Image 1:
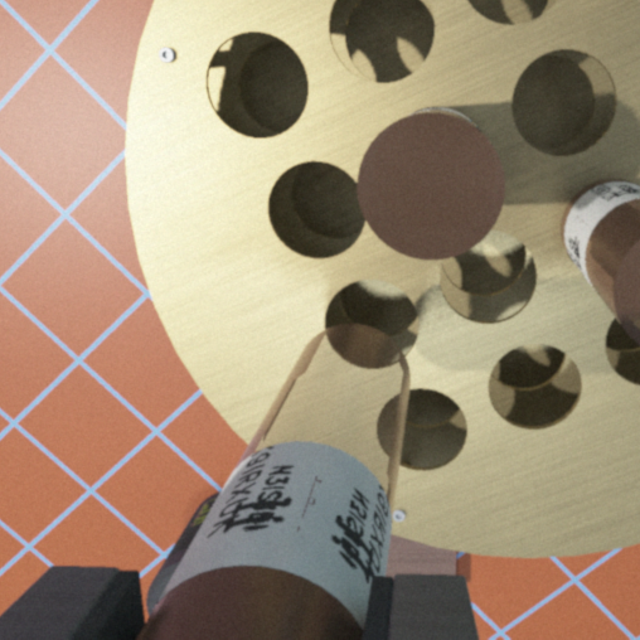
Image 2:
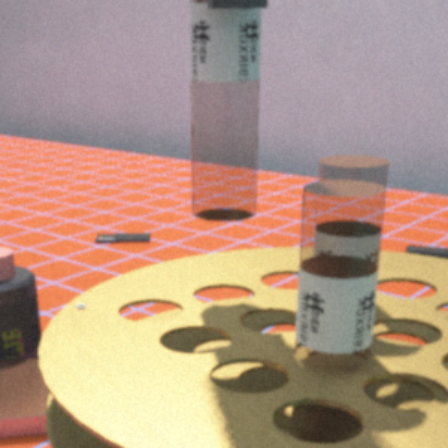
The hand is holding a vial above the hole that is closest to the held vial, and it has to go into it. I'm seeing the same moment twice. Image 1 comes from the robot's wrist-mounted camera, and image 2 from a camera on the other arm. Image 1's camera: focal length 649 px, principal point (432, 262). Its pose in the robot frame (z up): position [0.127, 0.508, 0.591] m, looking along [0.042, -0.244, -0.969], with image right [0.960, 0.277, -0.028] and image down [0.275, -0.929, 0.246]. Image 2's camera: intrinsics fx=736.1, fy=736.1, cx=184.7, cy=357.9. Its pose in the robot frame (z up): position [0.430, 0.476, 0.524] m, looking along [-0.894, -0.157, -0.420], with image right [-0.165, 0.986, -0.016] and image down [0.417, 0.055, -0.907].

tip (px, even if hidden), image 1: (354, 376)
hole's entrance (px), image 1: (371, 325)
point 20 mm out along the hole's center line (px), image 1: (362, 351)
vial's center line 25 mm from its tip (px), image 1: (336, 428)
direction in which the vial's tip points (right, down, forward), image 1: [0.02, -0.25, 0.97]
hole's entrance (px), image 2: (223, 294)
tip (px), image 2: (224, 215)
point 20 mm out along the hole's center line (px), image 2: (224, 250)
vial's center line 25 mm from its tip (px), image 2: (224, 154)
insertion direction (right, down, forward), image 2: [0.02, 0.91, 0.42]
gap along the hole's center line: 35.5 mm
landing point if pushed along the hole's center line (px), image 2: (223, 294)
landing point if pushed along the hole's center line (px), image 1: (371, 325)
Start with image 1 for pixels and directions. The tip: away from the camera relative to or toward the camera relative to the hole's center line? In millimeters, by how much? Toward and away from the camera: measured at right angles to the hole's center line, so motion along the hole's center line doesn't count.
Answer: away, 0.1 mm
